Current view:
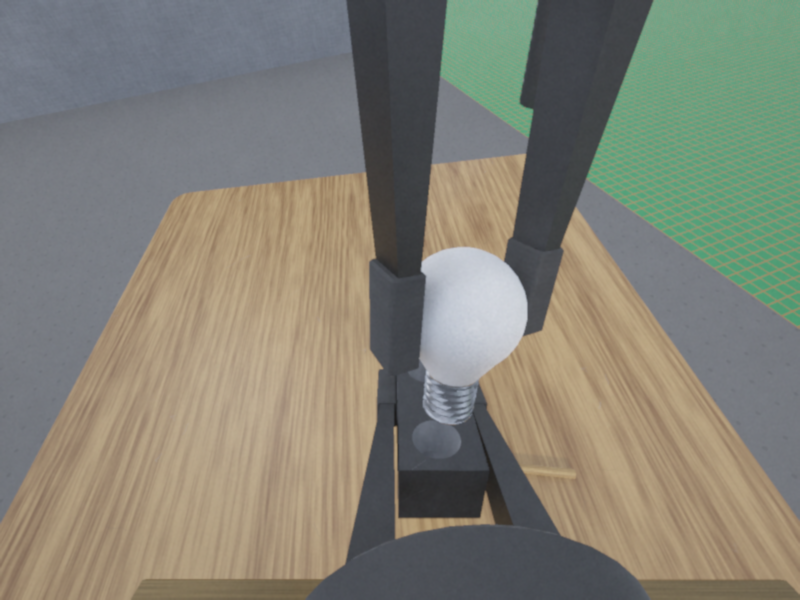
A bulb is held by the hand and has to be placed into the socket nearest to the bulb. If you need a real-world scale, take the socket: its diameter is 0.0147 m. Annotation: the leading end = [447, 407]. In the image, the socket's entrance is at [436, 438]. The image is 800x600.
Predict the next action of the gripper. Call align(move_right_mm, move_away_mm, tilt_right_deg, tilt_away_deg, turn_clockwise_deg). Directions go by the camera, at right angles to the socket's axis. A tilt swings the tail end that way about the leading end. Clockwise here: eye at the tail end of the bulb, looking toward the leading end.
align(-2.4, 2.6, -2, 2, 0)
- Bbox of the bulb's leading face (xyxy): [423, 390, 472, 426]
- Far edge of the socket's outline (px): [438, 420]
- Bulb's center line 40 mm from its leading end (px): [465, 277]
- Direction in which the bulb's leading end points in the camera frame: [-0.03, 0.88, 0.48]
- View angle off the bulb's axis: 46 degrees
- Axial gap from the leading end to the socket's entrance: 15 mm
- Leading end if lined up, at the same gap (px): [439, 399]
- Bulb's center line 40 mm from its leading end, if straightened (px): [461, 273]
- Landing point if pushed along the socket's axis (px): [443, 446]
